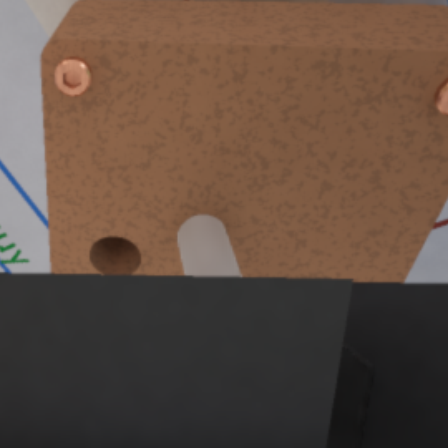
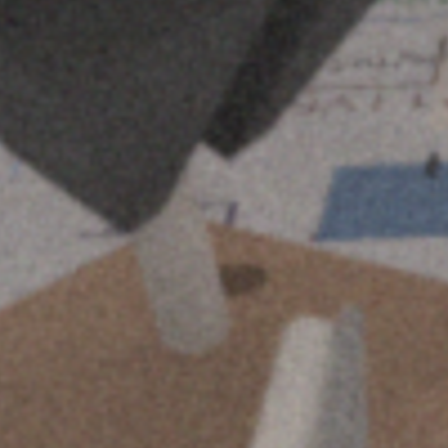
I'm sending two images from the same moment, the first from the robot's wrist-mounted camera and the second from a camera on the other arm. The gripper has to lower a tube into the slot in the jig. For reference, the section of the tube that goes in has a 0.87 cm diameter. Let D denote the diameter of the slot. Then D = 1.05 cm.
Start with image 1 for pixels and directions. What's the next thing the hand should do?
Tilt the tube's back end 9° to the left and 3° away from the viewer, pivoting on its leading end. Shift the tube 15.4 mm to the left and 8.9 mm away from the viewer. Then guide it straight in.
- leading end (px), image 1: [200, 232]
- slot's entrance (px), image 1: [115, 257]
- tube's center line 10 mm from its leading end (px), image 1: [209, 265]
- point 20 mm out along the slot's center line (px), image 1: [100, 328]
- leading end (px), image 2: [197, 335]
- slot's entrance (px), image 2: [230, 280]
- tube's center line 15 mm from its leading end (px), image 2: [168, 233]
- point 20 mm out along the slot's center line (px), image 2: [209, 137]
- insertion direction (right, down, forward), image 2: [0.06, 0.85, 0.53]
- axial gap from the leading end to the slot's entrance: 1.0 mm
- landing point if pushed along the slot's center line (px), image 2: [198, 342]
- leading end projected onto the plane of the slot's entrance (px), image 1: [200, 229]
